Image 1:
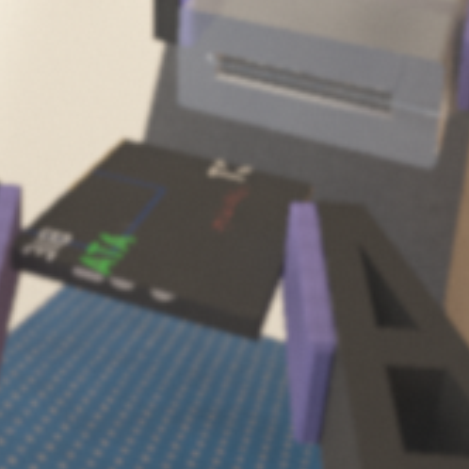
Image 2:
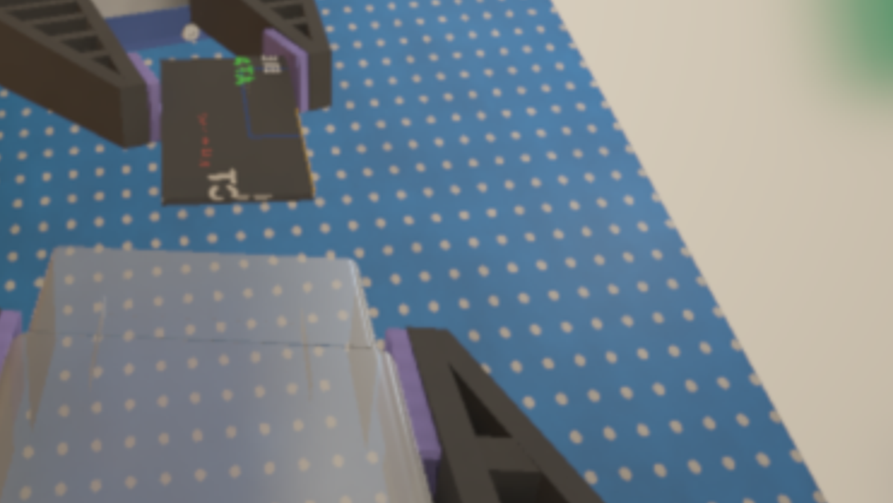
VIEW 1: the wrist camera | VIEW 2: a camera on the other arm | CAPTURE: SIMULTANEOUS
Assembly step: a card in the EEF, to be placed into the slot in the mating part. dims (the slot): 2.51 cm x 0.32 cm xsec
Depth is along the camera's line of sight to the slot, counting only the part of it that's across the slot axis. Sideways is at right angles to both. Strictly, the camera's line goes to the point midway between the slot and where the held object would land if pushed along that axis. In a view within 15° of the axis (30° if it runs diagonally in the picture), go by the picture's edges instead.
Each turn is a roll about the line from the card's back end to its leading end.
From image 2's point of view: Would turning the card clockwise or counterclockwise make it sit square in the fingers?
Clockwise

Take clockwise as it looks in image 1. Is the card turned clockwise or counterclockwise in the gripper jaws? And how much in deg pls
4° clockwise

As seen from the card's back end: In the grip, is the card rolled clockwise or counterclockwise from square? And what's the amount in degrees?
4° clockwise

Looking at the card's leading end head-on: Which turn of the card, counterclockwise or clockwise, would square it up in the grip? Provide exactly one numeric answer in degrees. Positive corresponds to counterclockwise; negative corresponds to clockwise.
-4
